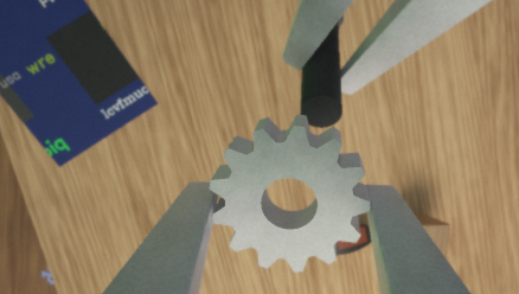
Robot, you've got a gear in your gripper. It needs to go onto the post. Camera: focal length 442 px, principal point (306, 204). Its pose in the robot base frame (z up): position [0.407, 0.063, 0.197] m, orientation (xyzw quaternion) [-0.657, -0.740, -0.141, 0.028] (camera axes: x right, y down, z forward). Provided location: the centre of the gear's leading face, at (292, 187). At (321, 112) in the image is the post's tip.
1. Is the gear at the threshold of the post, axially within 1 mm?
No
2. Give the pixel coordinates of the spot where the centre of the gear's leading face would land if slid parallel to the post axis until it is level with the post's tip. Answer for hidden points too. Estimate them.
(295, 100)
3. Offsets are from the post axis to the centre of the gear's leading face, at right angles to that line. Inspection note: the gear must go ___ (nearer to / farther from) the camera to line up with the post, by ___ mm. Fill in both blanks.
Farther from, 4.4 mm
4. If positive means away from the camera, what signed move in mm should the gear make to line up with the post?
+4.4 mm
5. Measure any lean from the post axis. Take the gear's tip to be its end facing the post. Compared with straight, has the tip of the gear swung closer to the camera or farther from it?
farther
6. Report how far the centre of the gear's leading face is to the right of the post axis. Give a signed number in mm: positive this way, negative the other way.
-7.6
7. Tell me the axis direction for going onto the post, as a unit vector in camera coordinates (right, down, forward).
[0.02, -0.81, 0.59]
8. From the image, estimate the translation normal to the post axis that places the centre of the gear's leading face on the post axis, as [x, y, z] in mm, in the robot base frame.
[2.2, 8.4, -1.3]
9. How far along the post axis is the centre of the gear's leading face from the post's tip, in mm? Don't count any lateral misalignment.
32.4 mm
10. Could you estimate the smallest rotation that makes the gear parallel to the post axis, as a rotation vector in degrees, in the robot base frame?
[-4, 27, 8]
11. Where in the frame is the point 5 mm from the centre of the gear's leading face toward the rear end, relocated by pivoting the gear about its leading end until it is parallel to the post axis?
(291, 203)
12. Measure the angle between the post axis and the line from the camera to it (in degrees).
42 degrees
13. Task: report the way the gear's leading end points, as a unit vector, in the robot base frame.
[-0.30, 0.21, -0.93]
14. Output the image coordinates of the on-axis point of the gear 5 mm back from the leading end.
(290, 195)
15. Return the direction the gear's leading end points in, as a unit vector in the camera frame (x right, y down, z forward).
[0.04, -0.43, 0.90]
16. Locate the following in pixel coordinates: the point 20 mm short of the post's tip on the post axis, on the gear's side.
(321, 162)
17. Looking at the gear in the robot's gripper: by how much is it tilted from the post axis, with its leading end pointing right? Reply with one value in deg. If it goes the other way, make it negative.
2
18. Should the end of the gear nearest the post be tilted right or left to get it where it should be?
left
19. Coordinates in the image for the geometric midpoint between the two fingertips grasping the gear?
(292, 188)
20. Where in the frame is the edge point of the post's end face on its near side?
(322, 95)
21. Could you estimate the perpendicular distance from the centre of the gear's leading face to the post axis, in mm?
8.8 mm
